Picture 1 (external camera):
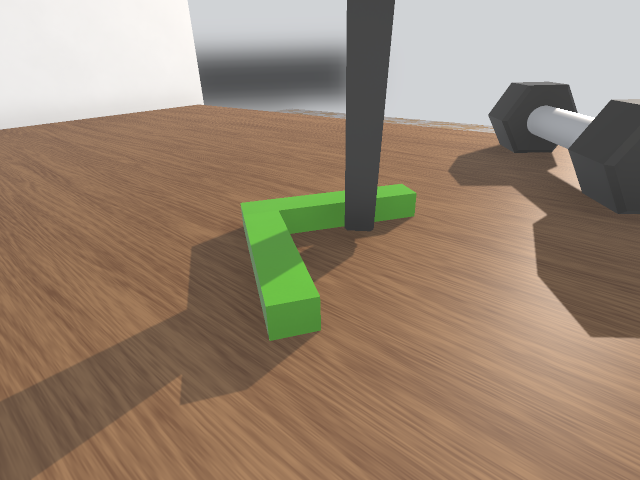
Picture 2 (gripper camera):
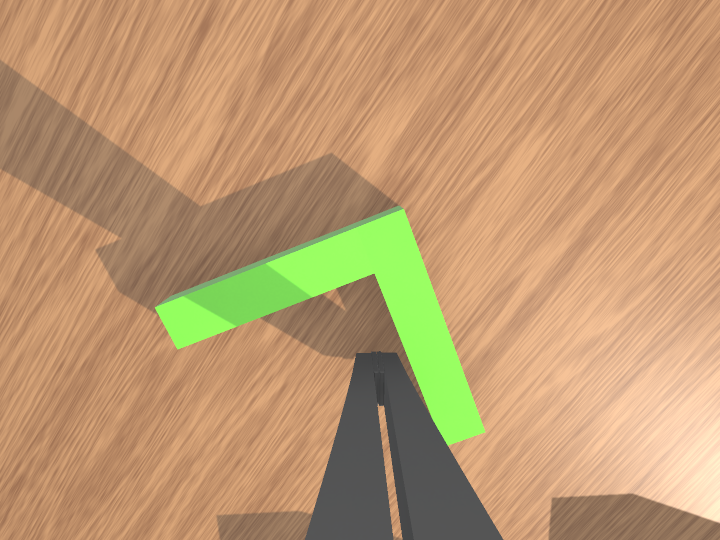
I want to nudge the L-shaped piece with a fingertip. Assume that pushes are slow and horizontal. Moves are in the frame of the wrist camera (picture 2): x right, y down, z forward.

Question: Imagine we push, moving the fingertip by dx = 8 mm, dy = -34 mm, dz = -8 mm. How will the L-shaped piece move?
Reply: It slides, and turns counterclockwise by about 20° (seen from above).

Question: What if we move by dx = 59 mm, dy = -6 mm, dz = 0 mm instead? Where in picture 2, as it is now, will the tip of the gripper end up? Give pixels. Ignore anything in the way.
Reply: (525, 351)

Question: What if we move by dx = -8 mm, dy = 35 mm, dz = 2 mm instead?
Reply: (356, 454)

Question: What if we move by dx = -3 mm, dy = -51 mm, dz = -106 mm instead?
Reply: (381, 172)
